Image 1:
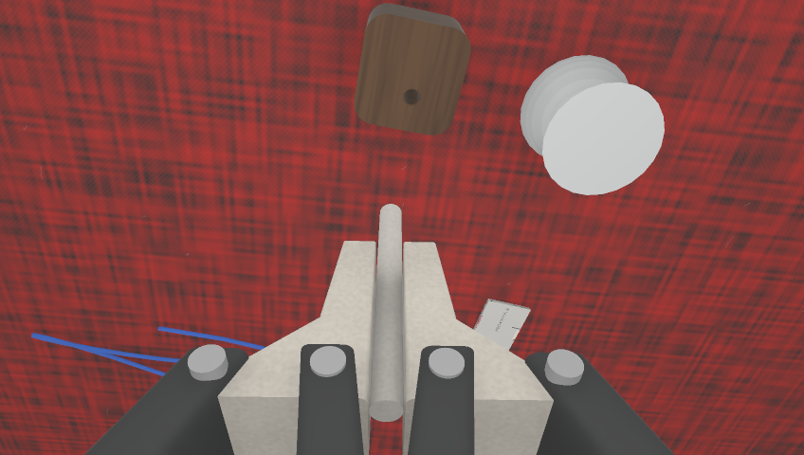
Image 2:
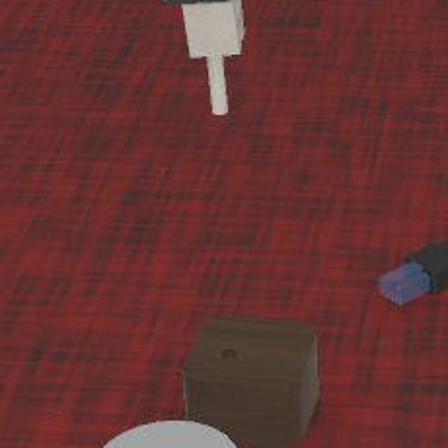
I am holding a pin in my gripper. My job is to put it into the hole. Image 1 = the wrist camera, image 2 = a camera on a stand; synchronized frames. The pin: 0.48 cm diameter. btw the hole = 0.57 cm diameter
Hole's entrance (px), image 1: (411, 97)
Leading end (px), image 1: (390, 213)
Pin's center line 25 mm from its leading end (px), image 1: (389, 285)
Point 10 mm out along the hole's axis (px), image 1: (412, 106)
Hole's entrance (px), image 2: (229, 352)
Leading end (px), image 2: (220, 111)
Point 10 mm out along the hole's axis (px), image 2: (227, 327)
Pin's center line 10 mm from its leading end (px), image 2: (217, 83)
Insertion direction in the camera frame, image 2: [0.00, 0.90, 0.44]
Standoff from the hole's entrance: 87.4 mm
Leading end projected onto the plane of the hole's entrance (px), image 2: (234, 340)
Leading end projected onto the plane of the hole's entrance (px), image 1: (392, 94)

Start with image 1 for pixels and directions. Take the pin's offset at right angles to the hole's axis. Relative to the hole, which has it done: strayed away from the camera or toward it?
toward

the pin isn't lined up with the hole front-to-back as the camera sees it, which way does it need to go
back, away from the camera

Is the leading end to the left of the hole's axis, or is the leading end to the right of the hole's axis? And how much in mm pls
7.0 mm left

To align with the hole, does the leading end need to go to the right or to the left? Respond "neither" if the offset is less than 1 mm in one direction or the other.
Right

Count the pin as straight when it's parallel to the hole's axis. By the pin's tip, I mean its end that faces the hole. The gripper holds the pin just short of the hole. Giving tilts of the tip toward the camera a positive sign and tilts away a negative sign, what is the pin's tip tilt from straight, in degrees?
+2°

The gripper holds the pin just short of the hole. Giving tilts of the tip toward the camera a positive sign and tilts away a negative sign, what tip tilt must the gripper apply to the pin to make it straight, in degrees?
-2°
